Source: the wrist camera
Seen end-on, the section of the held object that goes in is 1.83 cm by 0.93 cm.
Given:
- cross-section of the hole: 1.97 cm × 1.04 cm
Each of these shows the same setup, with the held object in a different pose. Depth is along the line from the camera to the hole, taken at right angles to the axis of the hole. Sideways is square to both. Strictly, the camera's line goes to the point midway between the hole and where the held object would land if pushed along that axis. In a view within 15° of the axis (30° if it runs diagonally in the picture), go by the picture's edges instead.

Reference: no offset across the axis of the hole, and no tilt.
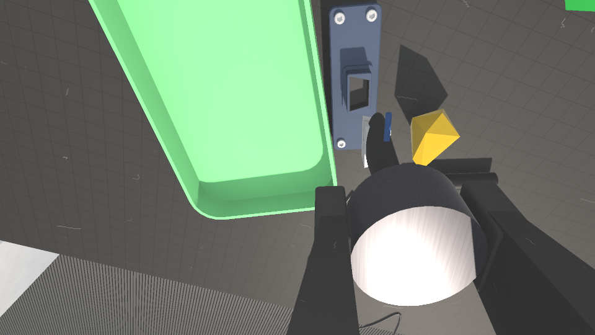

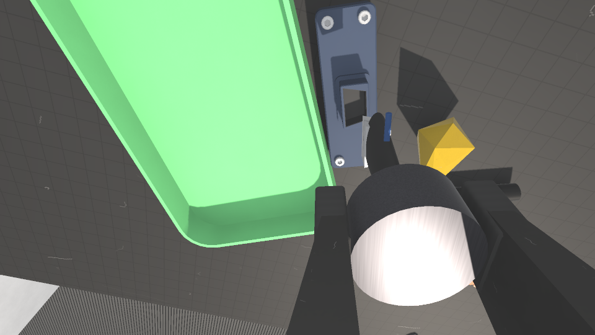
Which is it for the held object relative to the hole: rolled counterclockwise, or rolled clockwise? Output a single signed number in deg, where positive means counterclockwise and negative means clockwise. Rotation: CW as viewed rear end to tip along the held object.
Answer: -3
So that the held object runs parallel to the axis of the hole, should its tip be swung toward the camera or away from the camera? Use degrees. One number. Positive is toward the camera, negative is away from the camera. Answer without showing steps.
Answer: 0
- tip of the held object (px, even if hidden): (373, 134)
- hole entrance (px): (355, 107)
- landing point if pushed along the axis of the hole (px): (364, 110)

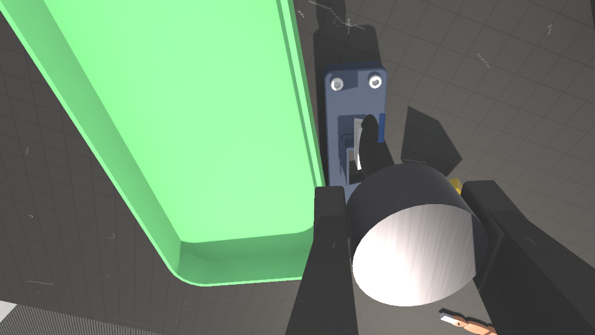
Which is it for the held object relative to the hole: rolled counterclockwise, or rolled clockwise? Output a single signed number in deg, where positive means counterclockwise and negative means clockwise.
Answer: 0
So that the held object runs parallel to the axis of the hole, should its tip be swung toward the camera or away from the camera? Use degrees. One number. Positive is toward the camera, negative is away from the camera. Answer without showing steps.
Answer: 0
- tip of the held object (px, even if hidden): (364, 136)
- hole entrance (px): (360, 167)
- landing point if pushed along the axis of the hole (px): (362, 128)
